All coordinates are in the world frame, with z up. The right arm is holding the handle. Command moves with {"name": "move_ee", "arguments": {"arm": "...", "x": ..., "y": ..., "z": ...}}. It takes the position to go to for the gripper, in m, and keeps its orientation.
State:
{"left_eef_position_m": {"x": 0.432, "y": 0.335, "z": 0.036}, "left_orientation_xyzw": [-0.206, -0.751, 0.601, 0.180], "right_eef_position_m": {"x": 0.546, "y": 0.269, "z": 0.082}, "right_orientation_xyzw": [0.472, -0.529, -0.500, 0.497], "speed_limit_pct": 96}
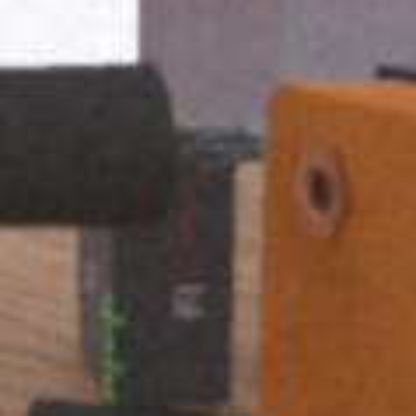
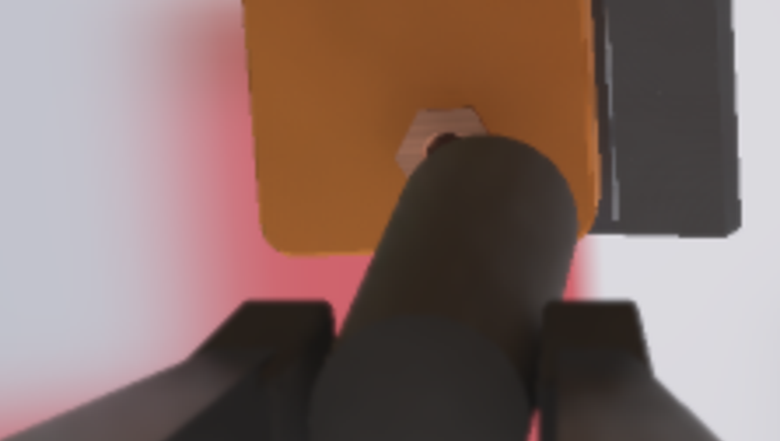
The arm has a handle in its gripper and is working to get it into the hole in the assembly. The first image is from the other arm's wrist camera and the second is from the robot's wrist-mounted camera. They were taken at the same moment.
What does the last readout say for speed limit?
96%

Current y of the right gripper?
0.269

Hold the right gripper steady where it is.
{"name": "move_ee", "arguments": {"arm": "right", "x": 0.546, "y": 0.269, "z": 0.082}}
